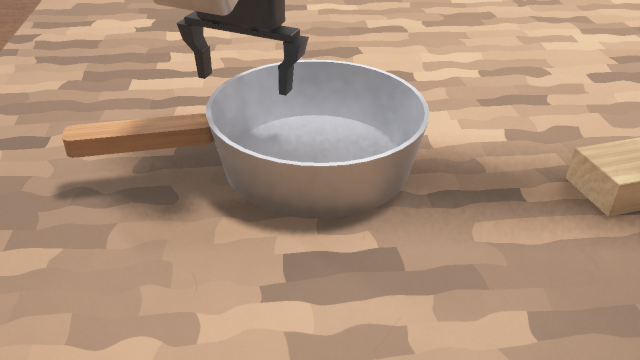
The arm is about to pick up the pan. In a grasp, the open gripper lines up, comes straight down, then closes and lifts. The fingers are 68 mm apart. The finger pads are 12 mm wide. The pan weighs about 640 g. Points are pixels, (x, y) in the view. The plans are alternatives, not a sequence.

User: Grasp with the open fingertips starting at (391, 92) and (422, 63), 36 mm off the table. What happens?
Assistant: A finger hits the pan on the way in.

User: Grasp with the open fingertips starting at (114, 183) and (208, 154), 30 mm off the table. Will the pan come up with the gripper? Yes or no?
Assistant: No
